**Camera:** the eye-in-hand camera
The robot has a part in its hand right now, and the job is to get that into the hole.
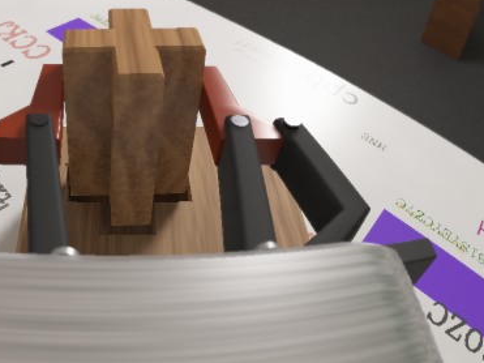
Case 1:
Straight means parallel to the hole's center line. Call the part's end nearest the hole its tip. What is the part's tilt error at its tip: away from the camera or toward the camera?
The tip is off by 3° toward the camera.
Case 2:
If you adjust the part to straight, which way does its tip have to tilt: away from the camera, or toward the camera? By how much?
Away from the camera, 3 degrees
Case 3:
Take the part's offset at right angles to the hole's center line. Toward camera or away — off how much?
1 mm toward the camera.
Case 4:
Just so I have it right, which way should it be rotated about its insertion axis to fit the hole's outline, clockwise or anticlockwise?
Clockwise
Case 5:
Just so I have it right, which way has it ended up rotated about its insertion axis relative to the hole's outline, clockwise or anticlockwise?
Anticlockwise
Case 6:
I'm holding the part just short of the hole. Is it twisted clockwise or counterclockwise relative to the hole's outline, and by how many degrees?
Counterclockwise, 2 degrees.
